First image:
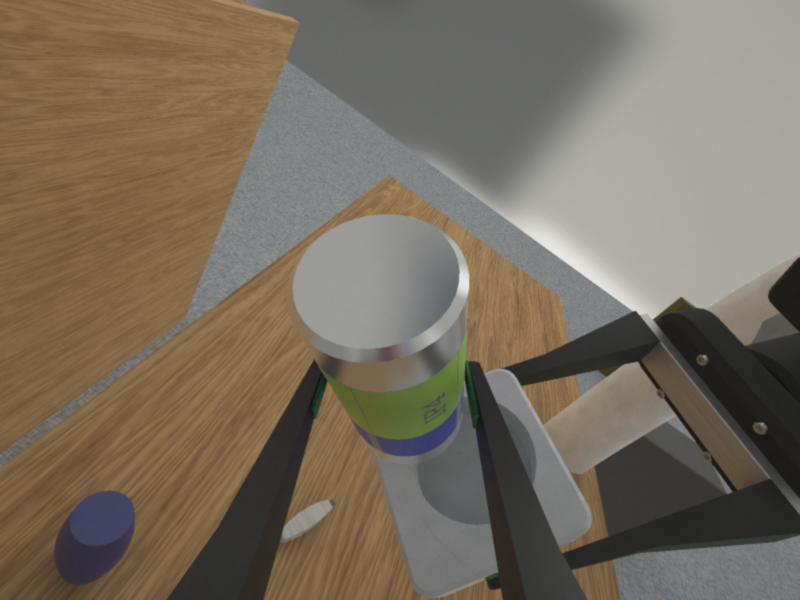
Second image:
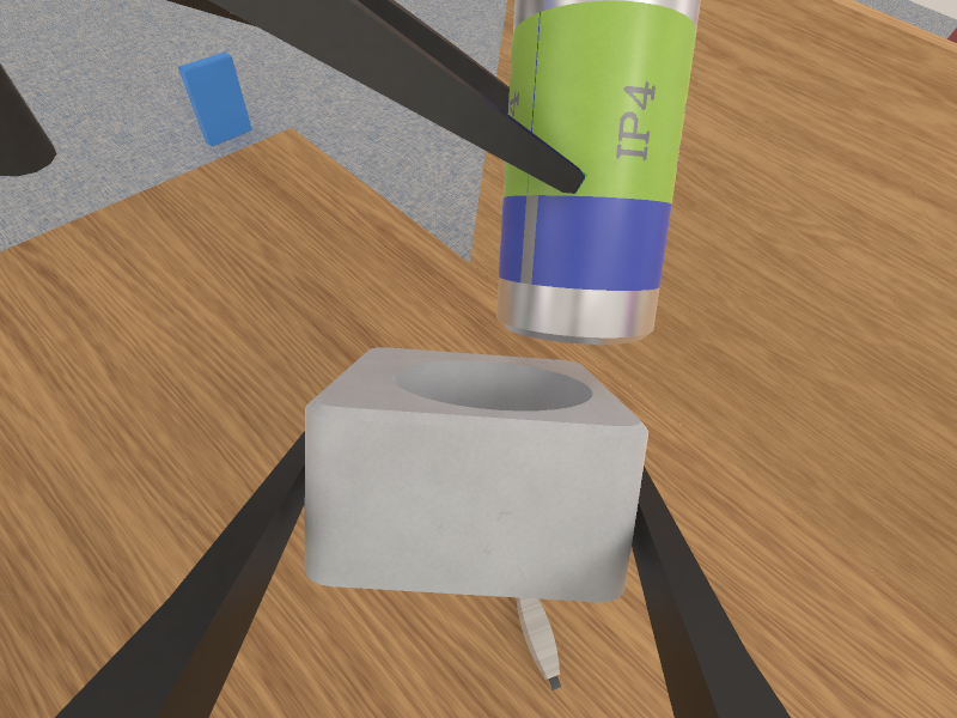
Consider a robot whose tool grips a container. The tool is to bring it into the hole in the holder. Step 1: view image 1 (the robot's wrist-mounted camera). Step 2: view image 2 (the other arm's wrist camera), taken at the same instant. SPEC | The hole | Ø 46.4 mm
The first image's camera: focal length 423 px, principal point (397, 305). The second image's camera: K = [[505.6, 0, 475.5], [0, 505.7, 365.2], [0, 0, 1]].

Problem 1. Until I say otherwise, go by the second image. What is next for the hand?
Tilt the container's rear end 4° away from the viewer, pivoting on its leading end. Shift the container 18.3 mm to the left and 18.6 mm toward the viewer. Then guide it straight in.
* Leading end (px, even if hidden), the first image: (408, 410)
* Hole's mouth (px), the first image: (471, 455)
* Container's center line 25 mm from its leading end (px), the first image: (402, 384)
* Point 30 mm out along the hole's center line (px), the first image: (468, 430)
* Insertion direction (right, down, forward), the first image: [0.18, 0.55, 0.81]
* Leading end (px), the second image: (572, 328)
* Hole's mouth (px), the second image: (492, 381)
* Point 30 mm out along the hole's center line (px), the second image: (503, 250)
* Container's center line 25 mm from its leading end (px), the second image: (582, 229)
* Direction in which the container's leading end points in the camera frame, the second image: [-0.05, 0.96, 0.27]
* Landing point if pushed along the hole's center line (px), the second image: (567, 372)
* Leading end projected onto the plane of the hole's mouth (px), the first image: (413, 421)
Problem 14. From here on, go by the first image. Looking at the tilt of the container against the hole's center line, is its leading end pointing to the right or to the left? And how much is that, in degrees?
4° left
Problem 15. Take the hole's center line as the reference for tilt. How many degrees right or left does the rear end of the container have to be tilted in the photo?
4° left.
